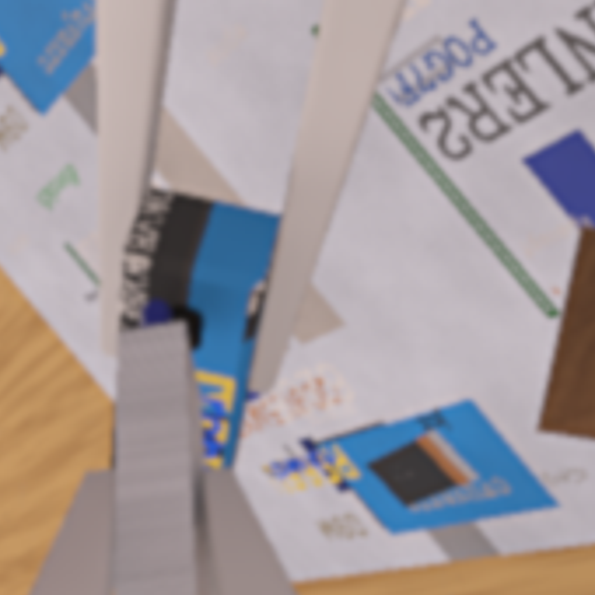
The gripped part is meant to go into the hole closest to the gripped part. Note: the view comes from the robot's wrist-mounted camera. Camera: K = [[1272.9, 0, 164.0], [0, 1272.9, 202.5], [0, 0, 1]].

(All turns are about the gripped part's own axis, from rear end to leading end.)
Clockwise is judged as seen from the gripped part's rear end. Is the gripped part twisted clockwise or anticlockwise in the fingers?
Anticlockwise
